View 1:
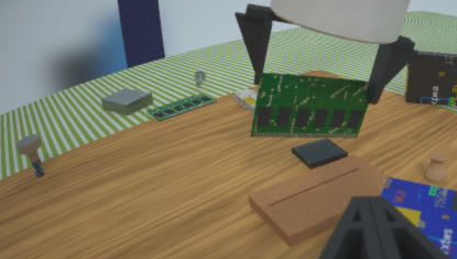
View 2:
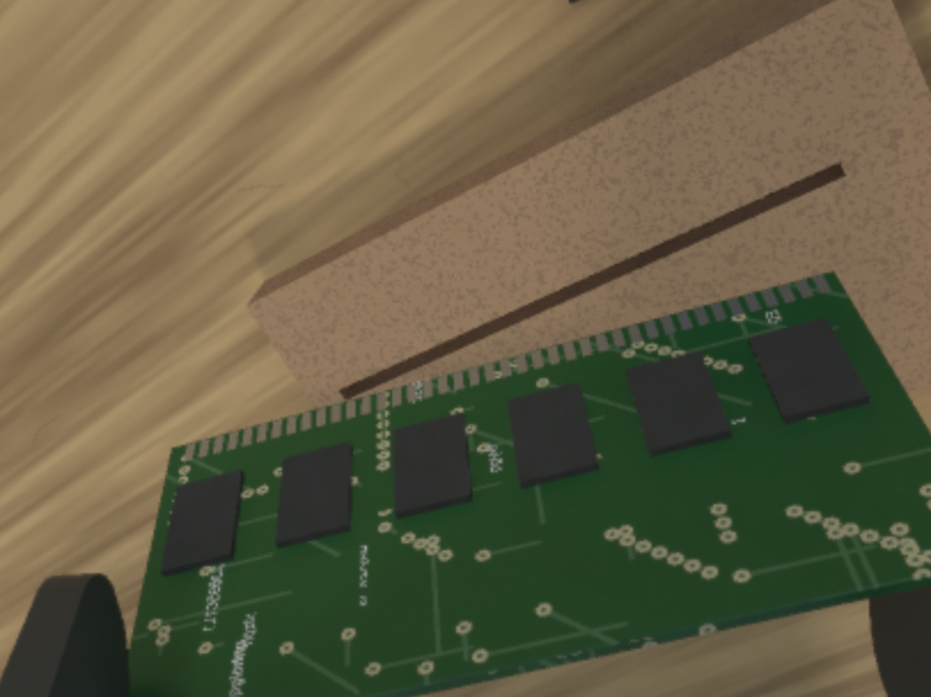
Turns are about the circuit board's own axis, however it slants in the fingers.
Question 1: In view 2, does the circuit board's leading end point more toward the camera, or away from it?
Away
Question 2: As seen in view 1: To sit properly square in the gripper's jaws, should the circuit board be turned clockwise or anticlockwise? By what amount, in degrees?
Clockwise, 14°
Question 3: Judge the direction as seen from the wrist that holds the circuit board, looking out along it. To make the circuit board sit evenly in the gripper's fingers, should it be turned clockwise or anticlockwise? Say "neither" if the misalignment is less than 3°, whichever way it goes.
Clockwise
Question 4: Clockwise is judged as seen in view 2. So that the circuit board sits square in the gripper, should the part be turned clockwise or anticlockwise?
Clockwise
